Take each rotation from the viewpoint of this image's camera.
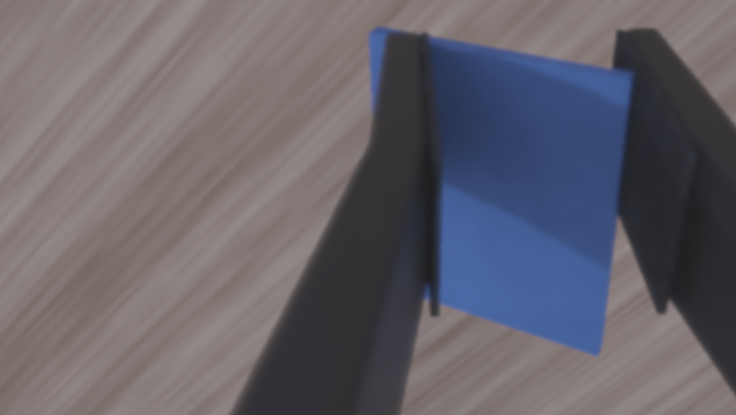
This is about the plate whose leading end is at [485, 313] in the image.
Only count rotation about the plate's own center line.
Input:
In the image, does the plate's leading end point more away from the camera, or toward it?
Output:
away
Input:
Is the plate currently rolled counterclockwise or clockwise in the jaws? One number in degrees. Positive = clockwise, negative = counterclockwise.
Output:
27
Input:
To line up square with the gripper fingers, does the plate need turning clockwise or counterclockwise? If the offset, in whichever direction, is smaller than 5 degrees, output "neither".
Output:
counterclockwise
